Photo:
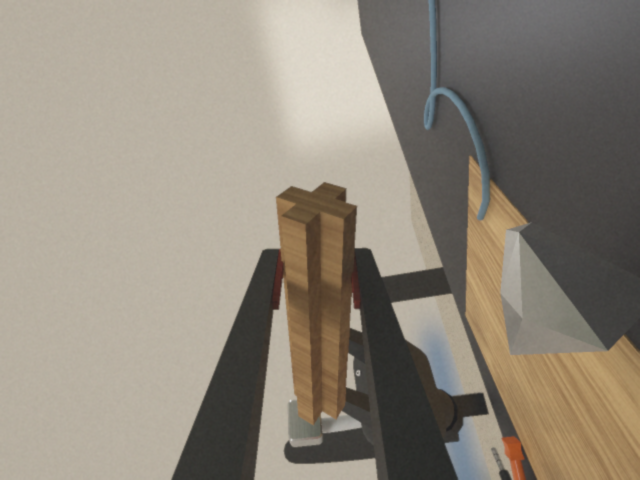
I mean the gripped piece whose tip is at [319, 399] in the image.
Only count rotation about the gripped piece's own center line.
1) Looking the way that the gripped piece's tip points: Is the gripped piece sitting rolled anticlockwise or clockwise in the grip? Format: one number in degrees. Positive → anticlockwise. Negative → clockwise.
-32

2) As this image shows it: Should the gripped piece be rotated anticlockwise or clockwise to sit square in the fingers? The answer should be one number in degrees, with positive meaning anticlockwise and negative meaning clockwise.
32

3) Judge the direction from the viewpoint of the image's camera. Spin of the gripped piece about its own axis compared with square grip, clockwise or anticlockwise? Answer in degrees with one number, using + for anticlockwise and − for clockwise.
-32
